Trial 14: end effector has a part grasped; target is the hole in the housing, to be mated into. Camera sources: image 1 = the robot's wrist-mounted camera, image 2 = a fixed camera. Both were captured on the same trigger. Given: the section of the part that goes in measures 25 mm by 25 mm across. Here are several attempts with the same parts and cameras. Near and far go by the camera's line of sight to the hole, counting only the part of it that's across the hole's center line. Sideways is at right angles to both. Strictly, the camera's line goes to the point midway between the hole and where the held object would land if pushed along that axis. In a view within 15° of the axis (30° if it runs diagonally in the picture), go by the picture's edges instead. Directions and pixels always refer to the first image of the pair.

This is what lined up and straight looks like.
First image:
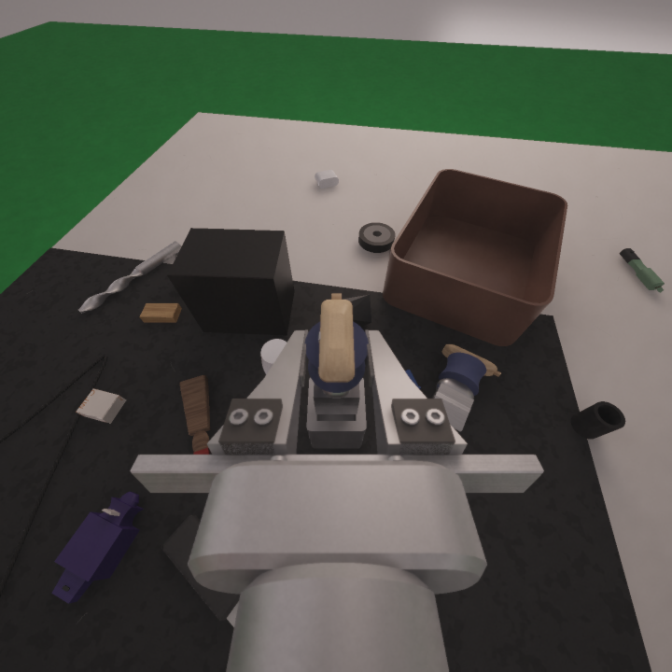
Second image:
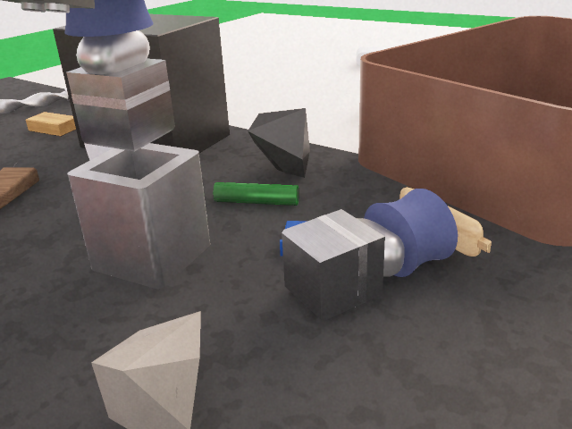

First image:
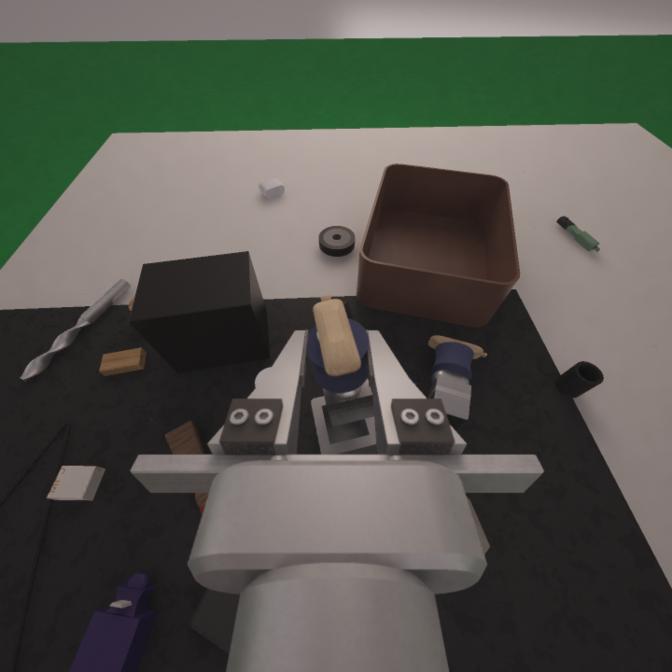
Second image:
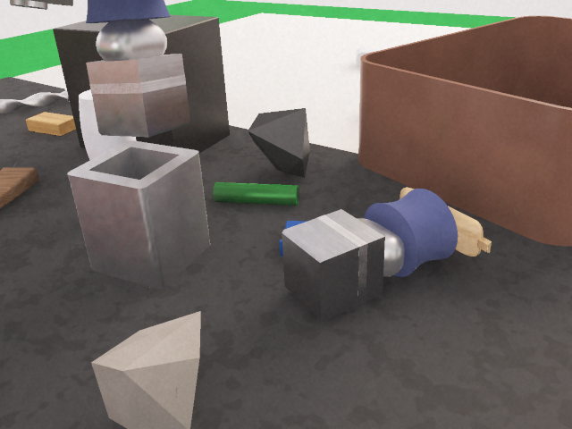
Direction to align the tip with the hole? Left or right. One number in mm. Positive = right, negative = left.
-1.8
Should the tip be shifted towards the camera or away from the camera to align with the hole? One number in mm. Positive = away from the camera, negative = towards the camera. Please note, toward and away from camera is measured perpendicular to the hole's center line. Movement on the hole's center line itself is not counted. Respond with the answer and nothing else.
-6.3
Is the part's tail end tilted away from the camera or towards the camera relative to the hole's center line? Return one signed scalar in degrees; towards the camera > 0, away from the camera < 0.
-6
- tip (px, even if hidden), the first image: [349, 403]
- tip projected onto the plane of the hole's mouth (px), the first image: [348, 410]

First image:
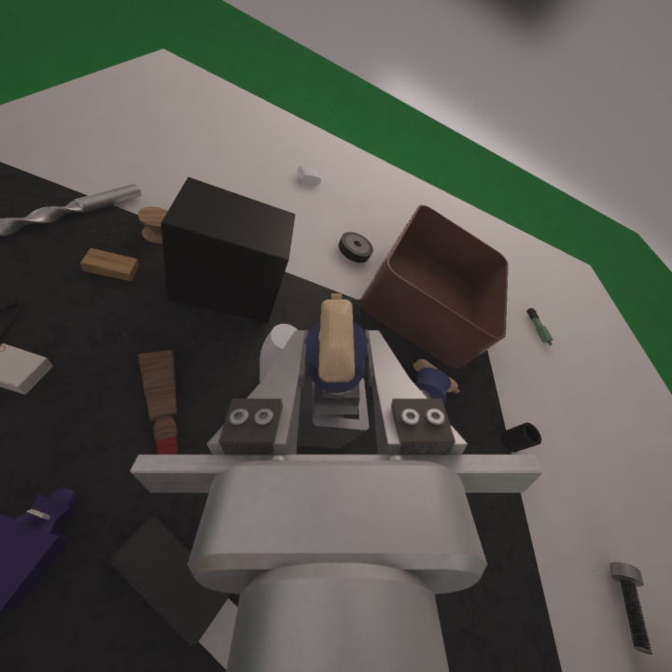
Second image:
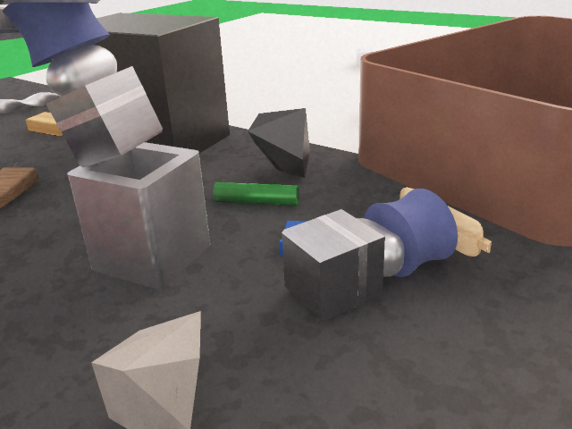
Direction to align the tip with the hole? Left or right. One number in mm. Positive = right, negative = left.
3.2
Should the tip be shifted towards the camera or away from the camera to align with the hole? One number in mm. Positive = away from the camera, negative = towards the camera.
3.4
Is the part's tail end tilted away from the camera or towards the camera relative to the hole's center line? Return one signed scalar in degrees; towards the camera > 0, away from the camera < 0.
16
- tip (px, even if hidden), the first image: [336, 395]
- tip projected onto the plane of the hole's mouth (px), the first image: [333, 398]
